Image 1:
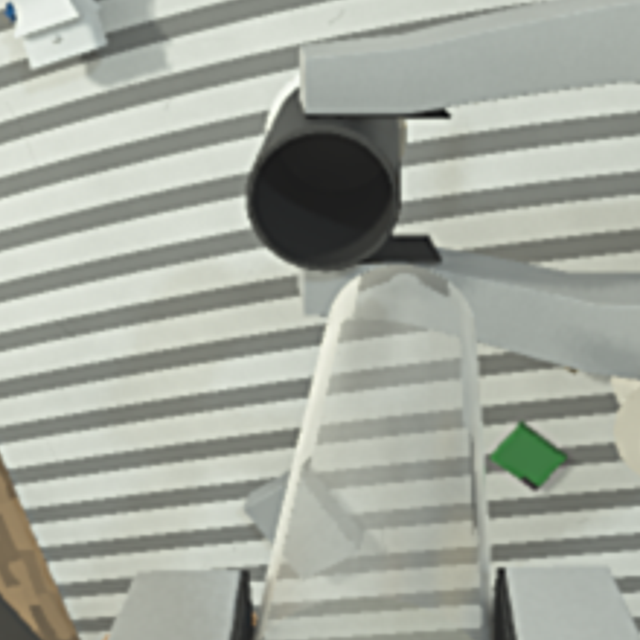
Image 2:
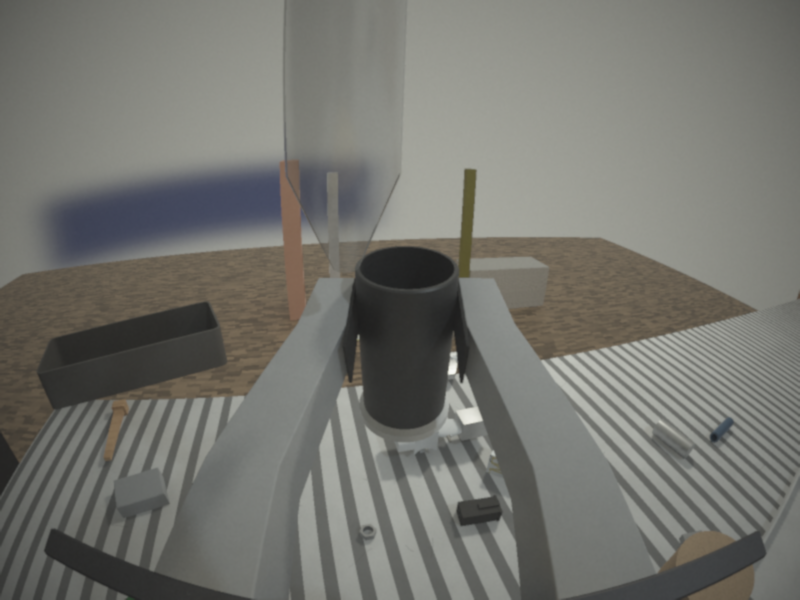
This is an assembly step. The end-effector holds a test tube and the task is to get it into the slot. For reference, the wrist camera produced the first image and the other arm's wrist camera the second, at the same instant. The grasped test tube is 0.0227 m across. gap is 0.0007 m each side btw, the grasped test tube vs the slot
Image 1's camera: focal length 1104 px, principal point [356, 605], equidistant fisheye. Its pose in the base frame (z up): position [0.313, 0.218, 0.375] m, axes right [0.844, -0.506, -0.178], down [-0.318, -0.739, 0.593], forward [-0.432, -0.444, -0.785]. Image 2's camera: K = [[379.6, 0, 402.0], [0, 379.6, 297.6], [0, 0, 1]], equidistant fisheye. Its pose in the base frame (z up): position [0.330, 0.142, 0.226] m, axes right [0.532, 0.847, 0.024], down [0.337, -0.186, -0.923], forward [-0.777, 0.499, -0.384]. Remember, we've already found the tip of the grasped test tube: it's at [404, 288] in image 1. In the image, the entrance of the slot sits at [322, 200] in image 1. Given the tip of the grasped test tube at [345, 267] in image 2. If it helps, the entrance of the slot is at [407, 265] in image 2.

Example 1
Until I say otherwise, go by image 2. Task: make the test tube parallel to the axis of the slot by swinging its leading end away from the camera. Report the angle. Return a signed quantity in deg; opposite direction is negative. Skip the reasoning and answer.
2.1
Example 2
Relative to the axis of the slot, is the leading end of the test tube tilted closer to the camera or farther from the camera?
Closer
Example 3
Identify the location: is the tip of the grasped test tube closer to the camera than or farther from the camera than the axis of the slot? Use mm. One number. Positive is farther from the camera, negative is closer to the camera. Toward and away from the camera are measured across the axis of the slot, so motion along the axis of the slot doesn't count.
-13
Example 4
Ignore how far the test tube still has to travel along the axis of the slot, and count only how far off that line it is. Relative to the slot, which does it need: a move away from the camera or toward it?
away
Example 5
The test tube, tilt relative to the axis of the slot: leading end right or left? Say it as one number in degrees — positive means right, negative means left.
-1.4
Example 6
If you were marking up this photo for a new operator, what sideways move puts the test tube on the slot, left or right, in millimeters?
Right, 14 mm
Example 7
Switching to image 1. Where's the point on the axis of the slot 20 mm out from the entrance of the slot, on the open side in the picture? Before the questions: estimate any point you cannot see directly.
[315, 237]
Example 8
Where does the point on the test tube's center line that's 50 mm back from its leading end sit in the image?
[393, 422]
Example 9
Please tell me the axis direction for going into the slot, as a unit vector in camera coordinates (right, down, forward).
[0.03, -0.61, 0.79]
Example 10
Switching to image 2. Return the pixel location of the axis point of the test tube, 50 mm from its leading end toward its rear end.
[345, 21]
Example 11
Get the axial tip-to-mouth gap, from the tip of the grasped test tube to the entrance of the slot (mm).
7 mm
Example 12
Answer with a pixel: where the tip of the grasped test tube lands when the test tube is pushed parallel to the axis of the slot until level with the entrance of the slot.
[347, 293]
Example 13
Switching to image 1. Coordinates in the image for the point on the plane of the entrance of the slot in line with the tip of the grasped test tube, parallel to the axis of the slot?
[404, 274]
